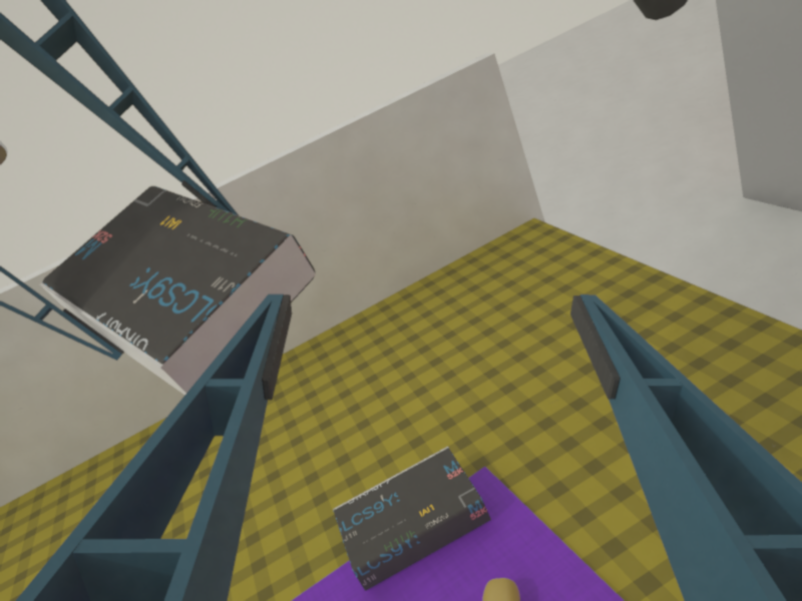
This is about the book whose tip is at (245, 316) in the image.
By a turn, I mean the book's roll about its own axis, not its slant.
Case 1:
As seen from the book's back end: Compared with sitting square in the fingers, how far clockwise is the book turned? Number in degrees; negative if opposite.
-6
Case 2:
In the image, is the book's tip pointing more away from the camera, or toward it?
toward
